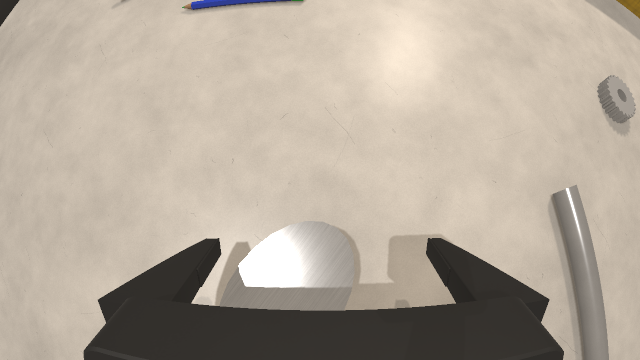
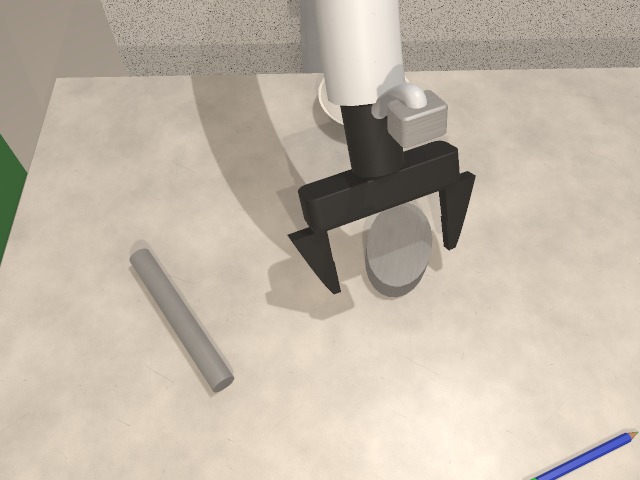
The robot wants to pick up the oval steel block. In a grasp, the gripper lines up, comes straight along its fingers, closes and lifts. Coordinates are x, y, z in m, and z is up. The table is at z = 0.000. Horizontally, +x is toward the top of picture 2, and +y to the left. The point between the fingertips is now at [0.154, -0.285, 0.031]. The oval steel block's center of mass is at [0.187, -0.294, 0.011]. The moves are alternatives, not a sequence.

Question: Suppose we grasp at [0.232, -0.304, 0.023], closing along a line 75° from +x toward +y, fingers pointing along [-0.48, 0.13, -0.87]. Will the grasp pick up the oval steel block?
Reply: No

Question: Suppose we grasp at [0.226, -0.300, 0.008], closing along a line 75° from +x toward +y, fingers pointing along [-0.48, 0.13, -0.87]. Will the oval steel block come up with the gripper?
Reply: No

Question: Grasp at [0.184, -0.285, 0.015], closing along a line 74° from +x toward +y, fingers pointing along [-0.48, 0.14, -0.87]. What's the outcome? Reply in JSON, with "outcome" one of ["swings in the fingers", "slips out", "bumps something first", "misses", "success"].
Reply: {"outcome": "success"}

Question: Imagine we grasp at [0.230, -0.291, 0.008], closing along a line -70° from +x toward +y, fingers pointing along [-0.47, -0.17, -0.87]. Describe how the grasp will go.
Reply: It slips out as the fingers close.

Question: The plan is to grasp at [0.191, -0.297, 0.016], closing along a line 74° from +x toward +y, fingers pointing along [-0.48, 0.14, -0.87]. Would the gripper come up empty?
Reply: No

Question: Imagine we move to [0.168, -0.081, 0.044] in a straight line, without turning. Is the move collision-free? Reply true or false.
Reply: true

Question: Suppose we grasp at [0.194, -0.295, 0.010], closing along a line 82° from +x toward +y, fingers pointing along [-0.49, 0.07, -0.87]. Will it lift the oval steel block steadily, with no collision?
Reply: Yes

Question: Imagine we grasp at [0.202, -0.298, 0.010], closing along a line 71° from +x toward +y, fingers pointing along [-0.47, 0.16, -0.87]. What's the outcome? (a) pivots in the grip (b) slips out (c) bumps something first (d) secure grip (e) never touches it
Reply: d

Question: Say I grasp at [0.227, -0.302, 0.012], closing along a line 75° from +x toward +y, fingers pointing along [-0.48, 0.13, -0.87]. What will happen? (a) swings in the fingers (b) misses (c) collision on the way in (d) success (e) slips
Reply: e
